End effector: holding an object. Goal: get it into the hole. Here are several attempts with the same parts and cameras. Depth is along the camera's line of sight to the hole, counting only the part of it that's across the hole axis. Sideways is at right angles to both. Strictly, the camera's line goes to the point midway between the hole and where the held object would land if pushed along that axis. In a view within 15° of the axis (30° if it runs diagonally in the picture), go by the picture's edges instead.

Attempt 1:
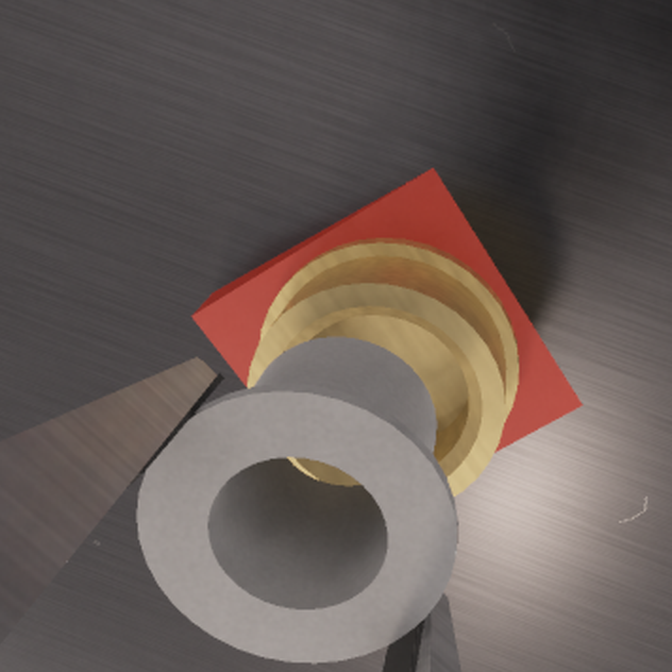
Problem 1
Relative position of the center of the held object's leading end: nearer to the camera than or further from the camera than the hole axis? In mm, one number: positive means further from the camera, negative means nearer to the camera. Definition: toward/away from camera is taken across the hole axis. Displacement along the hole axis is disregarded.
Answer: -0.3

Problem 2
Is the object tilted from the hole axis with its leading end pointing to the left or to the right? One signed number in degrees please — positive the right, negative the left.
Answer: 0
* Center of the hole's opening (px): (376, 406)

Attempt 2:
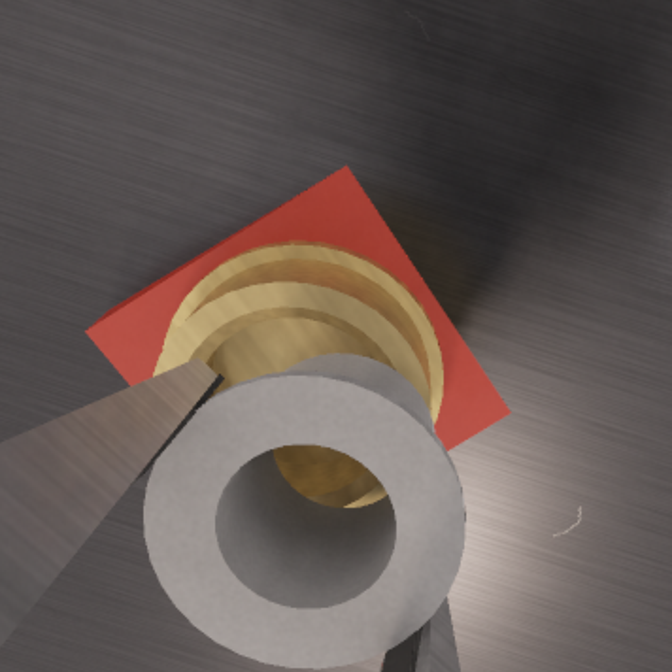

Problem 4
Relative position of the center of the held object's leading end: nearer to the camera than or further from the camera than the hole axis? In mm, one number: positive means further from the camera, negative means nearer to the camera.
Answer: 1.6

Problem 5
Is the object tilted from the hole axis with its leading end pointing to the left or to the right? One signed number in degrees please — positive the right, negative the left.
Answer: 5
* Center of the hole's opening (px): (293, 416)

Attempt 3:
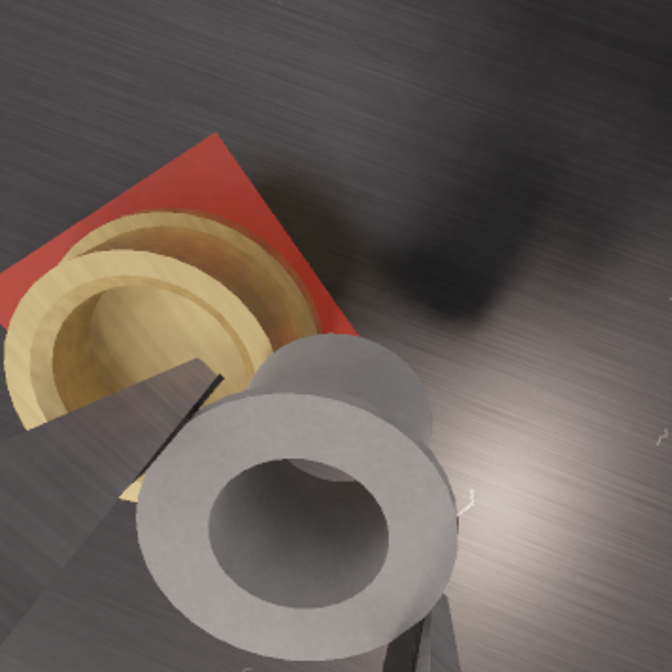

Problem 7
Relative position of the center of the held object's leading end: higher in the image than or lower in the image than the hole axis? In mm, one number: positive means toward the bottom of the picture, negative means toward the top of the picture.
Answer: 4.2

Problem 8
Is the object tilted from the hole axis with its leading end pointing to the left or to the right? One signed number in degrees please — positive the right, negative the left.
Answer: -2
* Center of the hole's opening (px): (144, 384)

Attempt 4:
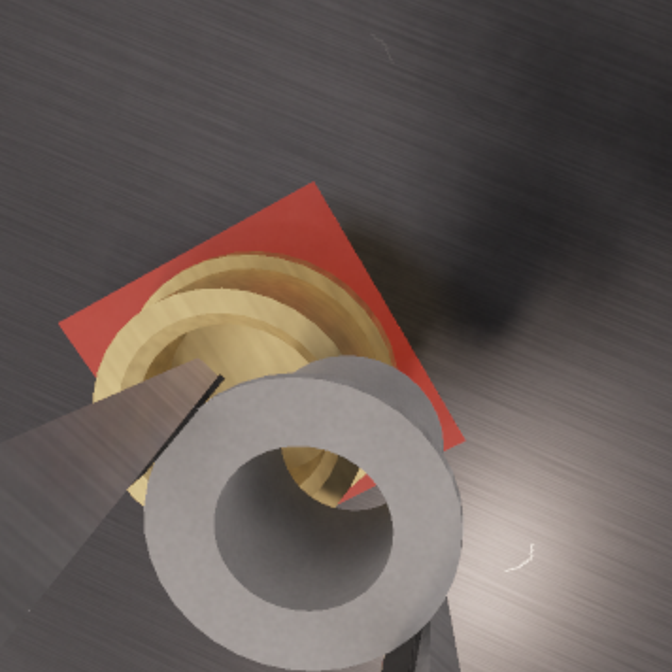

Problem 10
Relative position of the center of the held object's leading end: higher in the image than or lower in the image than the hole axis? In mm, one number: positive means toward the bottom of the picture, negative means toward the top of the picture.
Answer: 2.8

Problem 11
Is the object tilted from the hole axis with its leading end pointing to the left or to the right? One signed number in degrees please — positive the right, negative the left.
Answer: 0
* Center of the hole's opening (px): (230, 421)

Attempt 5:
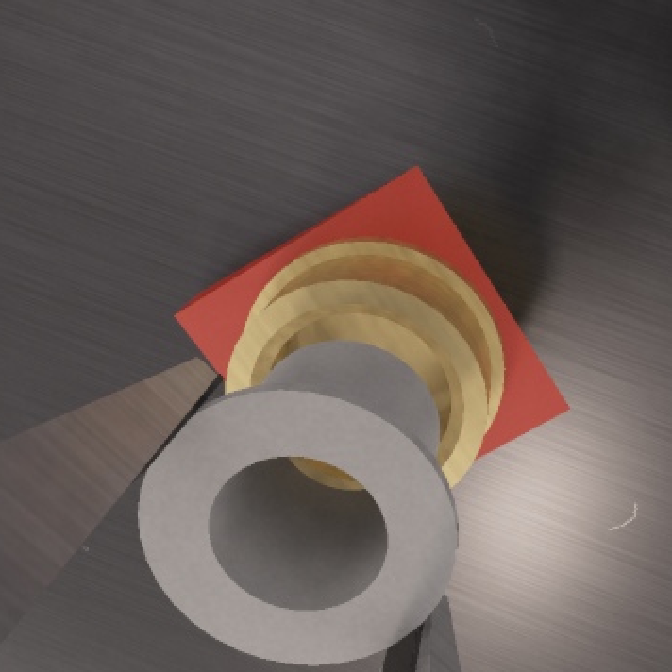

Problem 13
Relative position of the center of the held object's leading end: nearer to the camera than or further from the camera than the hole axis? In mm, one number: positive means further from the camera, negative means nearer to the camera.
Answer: 0.0

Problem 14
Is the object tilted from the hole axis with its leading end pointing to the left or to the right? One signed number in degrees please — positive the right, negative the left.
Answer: 0
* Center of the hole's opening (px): (356, 406)

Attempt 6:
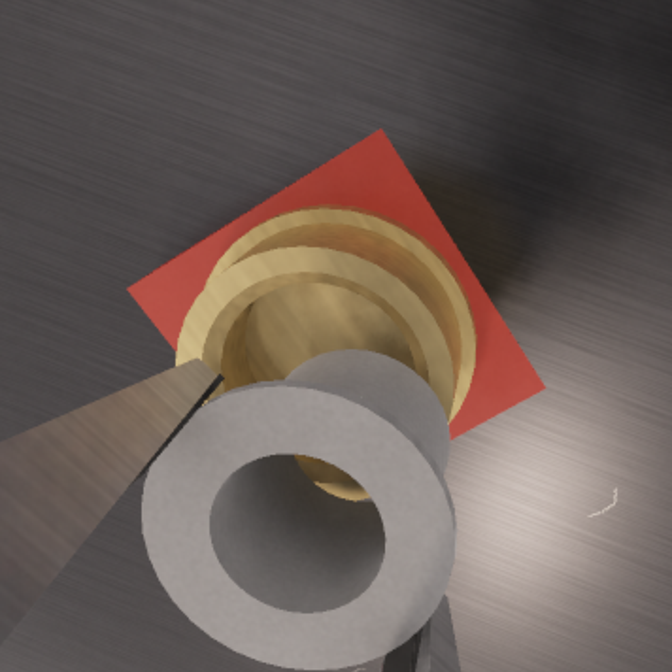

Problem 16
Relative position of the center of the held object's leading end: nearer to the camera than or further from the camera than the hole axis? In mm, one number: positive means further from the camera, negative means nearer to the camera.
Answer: 4.0

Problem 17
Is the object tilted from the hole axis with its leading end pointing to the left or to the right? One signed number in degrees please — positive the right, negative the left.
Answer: 4
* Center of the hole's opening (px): (315, 382)

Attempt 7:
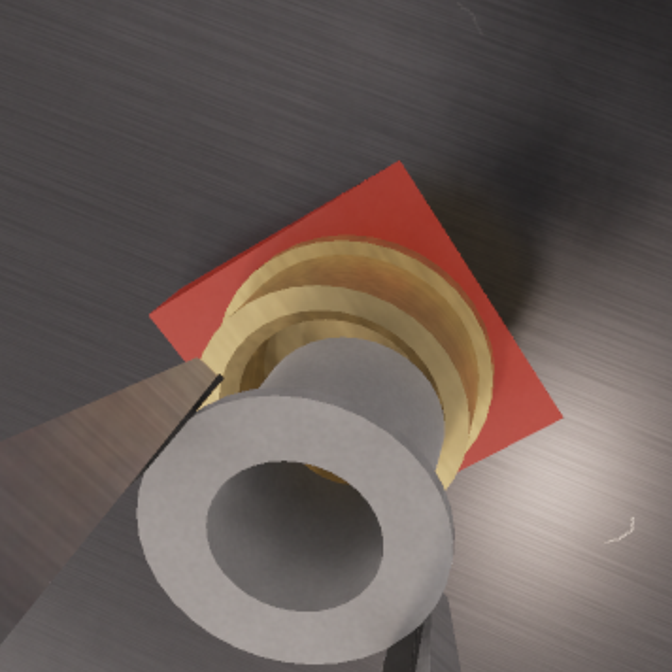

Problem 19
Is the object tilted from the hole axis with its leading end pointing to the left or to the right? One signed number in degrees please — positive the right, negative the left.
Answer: 0
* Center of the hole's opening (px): (331, 417)

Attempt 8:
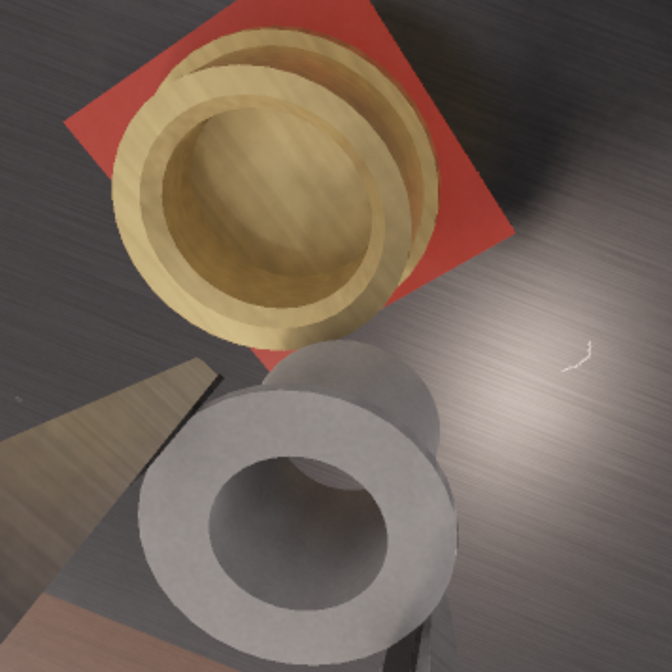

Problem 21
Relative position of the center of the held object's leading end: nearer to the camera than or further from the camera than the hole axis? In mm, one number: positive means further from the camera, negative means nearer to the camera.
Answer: 19.3

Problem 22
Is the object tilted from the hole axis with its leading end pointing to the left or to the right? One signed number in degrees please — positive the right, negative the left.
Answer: 3
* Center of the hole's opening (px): (263, 218)
